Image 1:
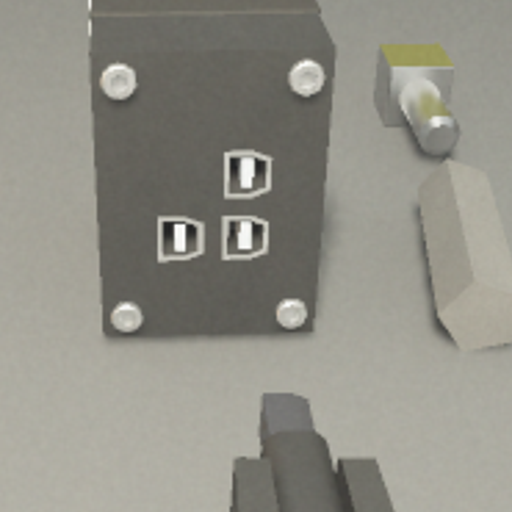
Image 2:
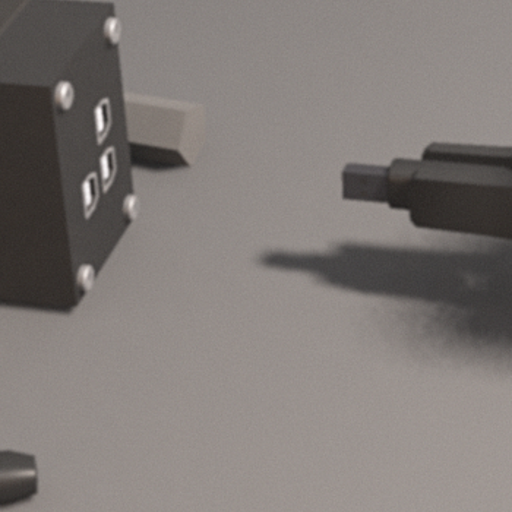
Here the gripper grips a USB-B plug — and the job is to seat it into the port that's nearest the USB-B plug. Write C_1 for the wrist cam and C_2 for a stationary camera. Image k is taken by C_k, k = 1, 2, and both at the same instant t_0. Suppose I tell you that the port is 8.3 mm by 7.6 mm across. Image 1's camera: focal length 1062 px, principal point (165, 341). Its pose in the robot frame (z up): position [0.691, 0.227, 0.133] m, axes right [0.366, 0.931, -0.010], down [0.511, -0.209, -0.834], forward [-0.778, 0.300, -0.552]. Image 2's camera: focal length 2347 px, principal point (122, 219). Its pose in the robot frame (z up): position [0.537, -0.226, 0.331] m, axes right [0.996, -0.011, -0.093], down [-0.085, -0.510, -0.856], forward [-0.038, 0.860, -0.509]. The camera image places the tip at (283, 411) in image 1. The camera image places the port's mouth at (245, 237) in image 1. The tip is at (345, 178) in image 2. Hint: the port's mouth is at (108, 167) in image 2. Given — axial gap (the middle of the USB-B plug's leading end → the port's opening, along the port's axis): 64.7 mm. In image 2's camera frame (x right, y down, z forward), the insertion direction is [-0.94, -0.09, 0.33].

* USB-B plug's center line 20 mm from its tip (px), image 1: (299, 496)
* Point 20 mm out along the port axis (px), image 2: (179, 173)
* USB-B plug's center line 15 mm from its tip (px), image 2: (403, 184)
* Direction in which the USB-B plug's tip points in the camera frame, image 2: [-0.94, -0.10, 0.33]
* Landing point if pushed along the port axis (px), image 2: (107, 157)
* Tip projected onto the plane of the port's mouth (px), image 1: (246, 225)
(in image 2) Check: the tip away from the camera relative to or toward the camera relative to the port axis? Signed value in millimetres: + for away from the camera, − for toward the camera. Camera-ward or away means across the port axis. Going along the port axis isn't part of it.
-1.4
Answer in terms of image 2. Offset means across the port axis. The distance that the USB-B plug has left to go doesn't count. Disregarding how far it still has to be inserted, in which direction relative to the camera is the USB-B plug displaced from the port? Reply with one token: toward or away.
toward
